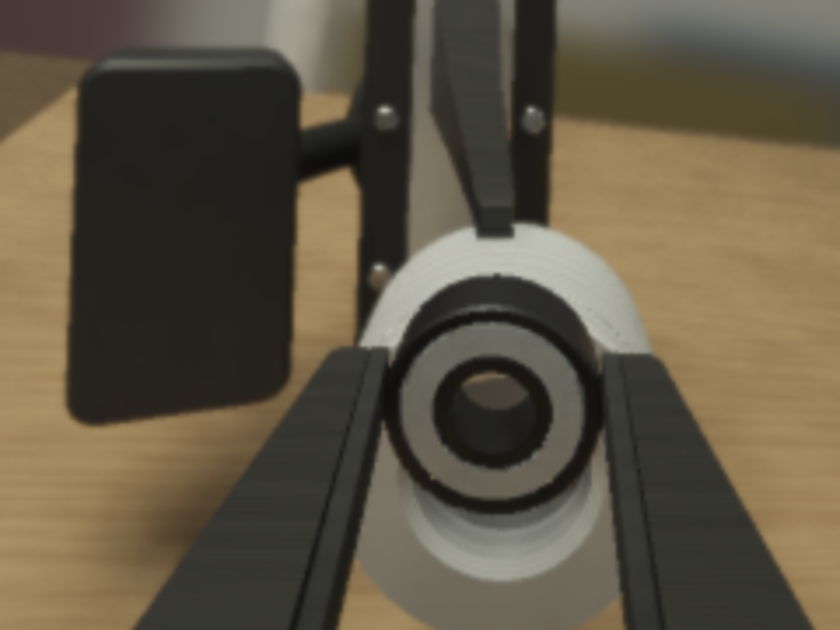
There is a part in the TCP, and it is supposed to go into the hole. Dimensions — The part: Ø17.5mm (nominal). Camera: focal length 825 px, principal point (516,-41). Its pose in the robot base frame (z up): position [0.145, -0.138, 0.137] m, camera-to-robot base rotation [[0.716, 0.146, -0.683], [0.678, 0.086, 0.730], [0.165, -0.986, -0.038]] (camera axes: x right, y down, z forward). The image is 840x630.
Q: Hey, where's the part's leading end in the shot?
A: (496,372)
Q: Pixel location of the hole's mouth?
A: (501,476)
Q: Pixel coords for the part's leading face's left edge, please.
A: (395,364)
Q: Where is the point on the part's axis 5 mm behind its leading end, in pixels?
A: (492,408)
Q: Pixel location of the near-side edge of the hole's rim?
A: (506,384)
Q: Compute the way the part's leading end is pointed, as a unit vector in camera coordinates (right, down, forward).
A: [0.04, -0.08, 1.00]
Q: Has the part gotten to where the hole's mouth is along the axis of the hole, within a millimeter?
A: no
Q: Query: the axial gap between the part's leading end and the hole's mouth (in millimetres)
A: 11.5 mm
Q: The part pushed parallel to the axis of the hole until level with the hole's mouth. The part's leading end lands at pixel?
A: (500,315)
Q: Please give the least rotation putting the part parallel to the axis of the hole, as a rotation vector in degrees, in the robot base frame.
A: [-4, -3, 1]
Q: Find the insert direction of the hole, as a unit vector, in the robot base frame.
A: [-0.67, 0.74, -0.04]
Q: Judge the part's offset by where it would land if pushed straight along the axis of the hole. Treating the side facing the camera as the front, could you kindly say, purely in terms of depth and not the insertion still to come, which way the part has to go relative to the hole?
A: Toward the back
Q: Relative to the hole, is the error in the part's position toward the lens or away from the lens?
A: Toward the lens
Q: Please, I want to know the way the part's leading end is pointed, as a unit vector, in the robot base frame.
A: [-0.66, 0.75, 0.04]
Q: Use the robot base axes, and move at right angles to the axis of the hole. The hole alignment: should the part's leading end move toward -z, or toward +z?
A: -z
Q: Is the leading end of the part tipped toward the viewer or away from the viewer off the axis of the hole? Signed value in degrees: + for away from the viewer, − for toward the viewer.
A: -5
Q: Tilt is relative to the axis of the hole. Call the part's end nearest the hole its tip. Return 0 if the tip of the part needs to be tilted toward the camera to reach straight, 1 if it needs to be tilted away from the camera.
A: 1
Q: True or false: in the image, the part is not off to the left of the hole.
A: False
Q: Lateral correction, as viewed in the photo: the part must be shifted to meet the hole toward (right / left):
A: Right
